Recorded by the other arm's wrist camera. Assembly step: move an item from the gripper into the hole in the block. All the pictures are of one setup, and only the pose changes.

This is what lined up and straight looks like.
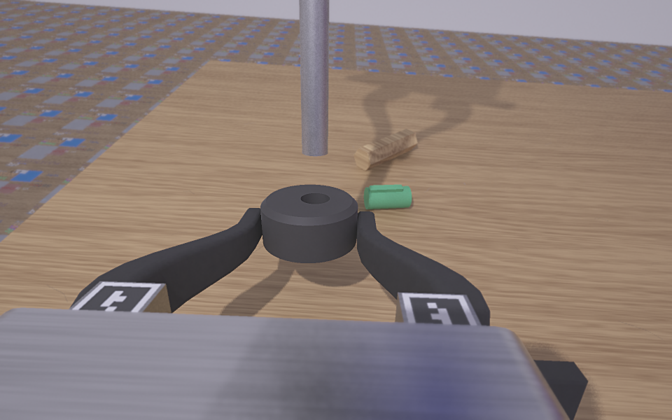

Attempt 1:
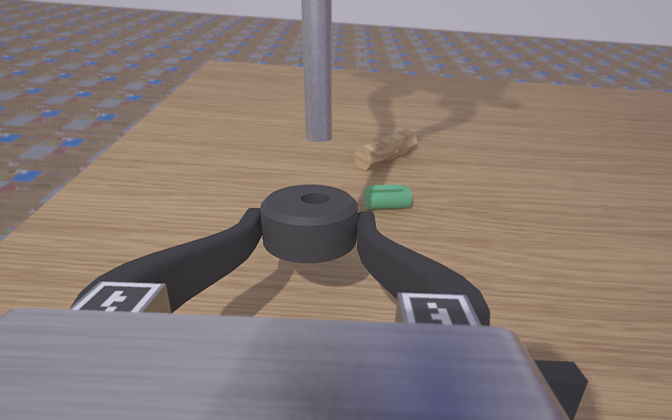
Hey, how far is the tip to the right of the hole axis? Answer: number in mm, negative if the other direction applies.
1.6
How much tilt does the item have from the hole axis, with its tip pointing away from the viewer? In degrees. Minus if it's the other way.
2
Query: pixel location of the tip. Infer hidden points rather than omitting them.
(318, 138)
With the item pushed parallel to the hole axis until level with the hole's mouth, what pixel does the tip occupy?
(319, 197)
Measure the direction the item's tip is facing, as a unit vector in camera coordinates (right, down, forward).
[0.00, 0.90, 0.43]

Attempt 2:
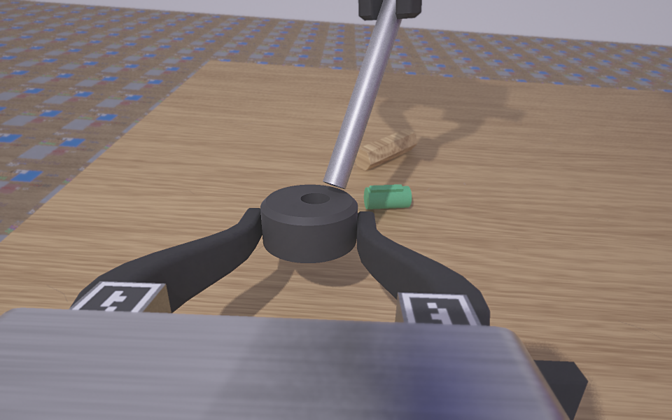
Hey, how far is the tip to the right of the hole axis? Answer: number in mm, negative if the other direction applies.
8.3
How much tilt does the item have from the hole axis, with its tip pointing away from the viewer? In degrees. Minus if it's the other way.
-23
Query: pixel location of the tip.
(334, 185)
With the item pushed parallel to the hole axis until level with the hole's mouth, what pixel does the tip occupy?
(333, 194)
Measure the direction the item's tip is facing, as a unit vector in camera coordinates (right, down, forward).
[-0.32, 0.95, 0.00]

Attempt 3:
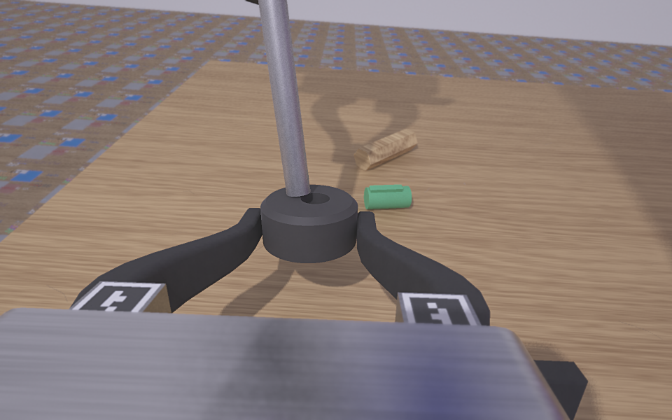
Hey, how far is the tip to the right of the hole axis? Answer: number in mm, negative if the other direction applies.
-7.3
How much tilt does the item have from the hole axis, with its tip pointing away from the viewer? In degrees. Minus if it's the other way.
-5
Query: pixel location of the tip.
(298, 192)
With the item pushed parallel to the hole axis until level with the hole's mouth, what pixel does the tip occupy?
(298, 194)
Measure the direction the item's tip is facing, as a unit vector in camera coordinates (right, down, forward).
[0.09, 0.94, 0.34]

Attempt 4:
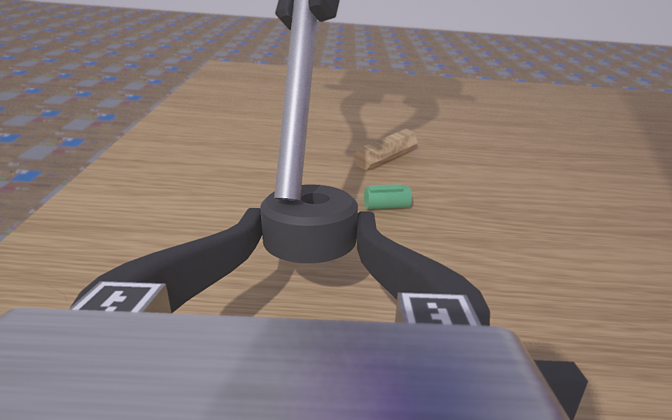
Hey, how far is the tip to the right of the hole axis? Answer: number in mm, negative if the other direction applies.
-11.8
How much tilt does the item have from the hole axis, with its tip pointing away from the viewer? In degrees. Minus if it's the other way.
-27
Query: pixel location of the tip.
(287, 199)
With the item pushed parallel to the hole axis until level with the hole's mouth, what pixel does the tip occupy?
(287, 205)
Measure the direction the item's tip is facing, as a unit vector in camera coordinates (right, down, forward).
[-0.09, 0.99, -0.07]

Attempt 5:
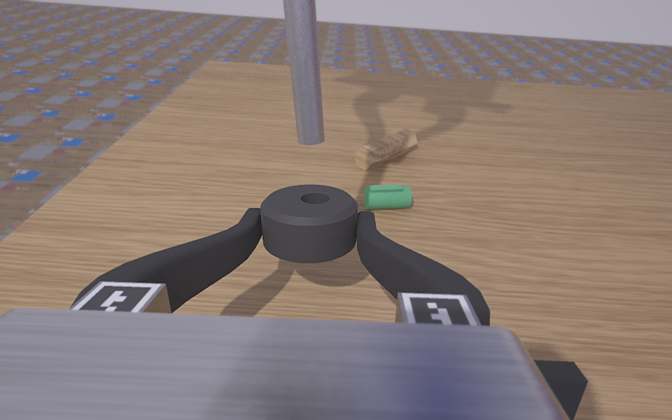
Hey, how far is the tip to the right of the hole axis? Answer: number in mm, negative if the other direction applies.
-1.5
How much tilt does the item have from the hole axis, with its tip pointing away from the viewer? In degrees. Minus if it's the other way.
5
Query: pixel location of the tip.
(311, 140)
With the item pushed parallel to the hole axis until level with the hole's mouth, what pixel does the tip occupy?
(311, 201)
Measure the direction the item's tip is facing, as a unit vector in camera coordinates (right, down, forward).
[0.05, 0.87, 0.49]

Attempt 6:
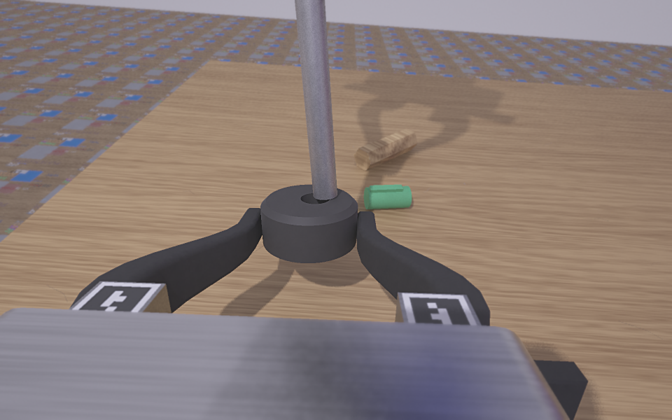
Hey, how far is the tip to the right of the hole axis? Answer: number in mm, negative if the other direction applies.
4.4
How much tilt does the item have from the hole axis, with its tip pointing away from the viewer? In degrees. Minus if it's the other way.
2
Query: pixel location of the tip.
(325, 194)
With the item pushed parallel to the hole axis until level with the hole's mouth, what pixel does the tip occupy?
(325, 196)
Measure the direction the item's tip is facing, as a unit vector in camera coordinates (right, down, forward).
[0.06, 0.90, 0.43]

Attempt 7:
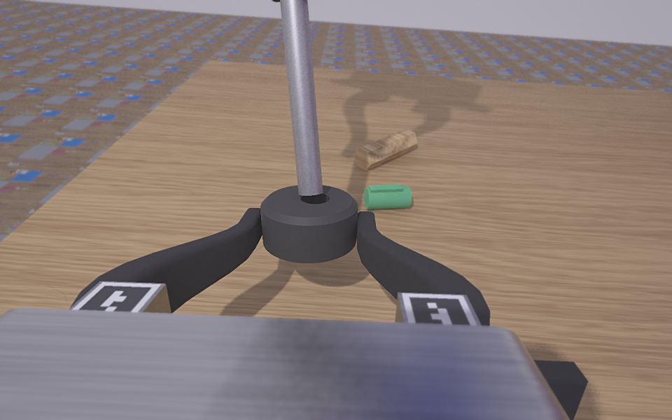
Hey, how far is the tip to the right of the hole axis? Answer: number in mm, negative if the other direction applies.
-1.9
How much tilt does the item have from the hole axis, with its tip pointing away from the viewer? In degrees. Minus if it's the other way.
-10
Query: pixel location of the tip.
(310, 193)
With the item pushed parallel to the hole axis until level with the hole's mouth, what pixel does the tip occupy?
(310, 197)
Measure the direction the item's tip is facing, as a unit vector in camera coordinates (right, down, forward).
[0.07, 0.97, 0.24]
